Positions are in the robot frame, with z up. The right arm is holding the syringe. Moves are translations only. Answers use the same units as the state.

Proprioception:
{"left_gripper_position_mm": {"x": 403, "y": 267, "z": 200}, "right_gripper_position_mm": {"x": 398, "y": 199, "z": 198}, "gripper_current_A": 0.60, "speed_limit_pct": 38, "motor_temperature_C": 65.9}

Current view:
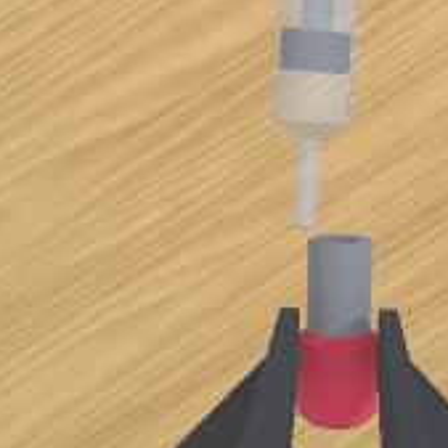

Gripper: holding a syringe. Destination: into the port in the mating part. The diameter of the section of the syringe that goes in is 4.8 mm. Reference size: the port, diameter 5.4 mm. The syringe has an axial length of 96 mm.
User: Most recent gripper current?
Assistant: 0.60 A
